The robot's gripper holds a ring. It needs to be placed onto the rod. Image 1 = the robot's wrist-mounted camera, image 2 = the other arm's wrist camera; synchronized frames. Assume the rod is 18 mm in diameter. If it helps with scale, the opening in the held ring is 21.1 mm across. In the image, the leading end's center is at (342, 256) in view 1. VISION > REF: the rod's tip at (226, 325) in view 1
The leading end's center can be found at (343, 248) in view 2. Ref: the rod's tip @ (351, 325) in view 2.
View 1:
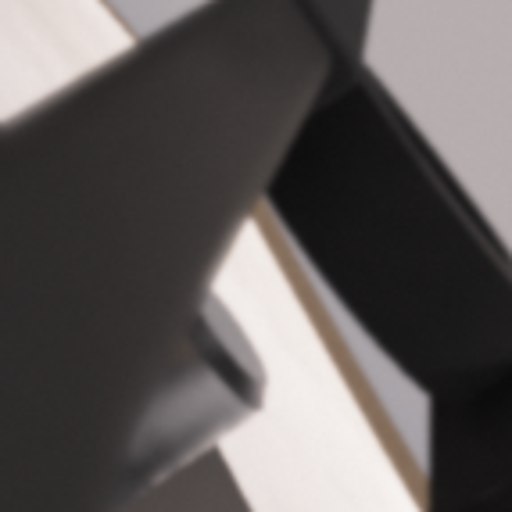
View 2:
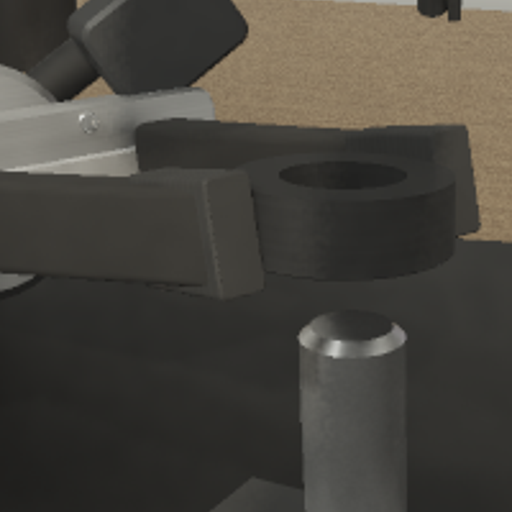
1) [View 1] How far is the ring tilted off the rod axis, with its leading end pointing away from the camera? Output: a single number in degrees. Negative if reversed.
3
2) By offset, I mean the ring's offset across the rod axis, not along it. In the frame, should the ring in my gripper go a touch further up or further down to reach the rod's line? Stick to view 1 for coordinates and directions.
up
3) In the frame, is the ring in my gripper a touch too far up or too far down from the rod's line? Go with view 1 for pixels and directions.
down
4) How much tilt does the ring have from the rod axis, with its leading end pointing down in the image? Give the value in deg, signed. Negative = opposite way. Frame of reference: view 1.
1
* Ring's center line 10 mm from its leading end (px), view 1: (425, 194)
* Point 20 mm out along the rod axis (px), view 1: (392, 207)
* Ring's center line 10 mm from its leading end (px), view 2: (342, 189)
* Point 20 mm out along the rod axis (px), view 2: (350, 211)
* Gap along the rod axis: 13 mm
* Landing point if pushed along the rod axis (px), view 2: (344, 324)
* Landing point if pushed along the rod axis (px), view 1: (231, 334)
